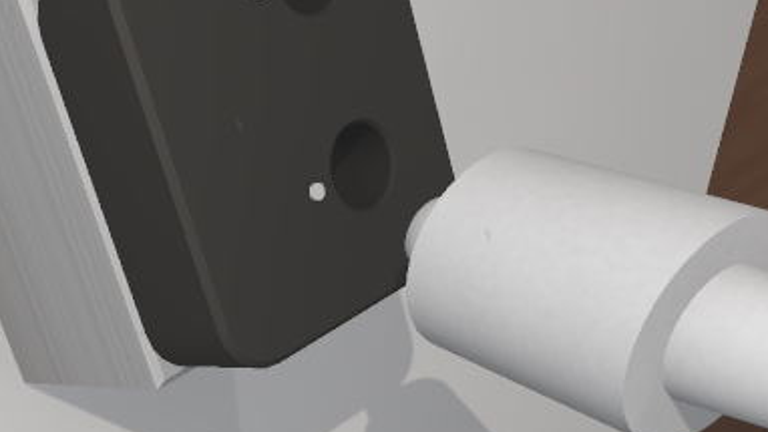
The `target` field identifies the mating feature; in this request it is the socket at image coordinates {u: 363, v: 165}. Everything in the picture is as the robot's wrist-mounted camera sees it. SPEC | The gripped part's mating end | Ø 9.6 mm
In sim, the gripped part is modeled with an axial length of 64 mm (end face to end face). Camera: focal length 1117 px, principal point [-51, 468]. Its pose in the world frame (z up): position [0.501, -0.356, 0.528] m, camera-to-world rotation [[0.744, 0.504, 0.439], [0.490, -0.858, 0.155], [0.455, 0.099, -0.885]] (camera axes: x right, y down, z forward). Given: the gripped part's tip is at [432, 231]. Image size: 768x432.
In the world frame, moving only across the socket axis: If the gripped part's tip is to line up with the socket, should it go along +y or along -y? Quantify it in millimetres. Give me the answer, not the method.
+y, 8 mm

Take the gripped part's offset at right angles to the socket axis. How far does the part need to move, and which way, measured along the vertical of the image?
8 mm toward the top

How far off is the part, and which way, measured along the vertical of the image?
8 mm toward the bottom

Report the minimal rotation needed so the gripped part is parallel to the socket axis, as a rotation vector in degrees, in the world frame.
[-17, -11, 0]

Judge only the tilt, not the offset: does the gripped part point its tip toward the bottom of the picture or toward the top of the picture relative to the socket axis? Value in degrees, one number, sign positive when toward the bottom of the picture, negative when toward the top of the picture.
-20

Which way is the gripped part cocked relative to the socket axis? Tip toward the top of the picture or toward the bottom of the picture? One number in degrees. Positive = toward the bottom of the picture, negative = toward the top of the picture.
-20

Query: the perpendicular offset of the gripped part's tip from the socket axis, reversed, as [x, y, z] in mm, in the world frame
[-3.8, 7.8, 0.0]

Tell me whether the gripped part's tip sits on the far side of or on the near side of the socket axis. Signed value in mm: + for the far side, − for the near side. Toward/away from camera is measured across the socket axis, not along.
-2

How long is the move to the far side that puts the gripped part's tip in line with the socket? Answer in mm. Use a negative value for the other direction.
2
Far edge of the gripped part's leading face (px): [458, 228]
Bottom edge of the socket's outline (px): [366, 208]
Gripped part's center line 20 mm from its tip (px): [594, 290]
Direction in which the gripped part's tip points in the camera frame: [-0.42, -0.44, 0.79]
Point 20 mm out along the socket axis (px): [519, 137]
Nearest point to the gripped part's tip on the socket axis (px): [443, 151]
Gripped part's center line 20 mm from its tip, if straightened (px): [613, 212]
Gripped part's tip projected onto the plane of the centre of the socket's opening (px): [354, 240]
